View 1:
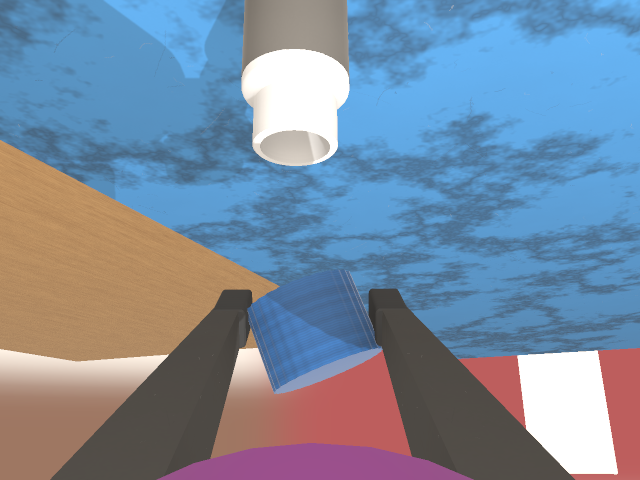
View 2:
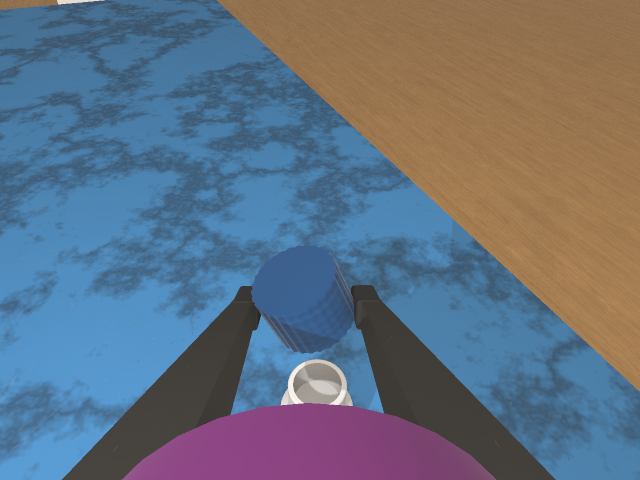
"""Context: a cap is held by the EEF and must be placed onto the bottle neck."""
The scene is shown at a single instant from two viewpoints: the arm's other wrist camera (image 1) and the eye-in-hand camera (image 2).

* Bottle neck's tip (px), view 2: (317, 384)
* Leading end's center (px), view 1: (298, 294)
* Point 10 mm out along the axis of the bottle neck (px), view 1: (295, 175)
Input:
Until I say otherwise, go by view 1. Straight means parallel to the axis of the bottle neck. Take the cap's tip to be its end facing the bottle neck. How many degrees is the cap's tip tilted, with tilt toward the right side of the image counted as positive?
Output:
-20.9°
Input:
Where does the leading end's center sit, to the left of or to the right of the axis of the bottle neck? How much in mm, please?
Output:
Right, 1.4 mm
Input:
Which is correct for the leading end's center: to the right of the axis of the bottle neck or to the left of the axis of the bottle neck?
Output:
Right
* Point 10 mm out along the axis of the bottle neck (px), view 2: (317, 371)
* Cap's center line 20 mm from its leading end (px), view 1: (323, 358)
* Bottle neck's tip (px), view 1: (295, 147)
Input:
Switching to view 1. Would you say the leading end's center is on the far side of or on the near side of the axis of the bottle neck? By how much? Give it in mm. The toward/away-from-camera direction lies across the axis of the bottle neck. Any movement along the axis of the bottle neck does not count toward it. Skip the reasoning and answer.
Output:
Far side, 0.2 mm
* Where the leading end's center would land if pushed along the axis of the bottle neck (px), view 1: (299, 148)
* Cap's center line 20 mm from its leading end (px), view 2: (296, 284)
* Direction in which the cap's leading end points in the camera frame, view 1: [-0.36, -0.87, 0.33]
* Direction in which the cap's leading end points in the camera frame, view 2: [0.35, 0.69, 0.64]
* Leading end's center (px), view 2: (315, 316)
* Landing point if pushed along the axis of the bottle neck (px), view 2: (314, 383)
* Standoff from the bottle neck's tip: 48.5 mm
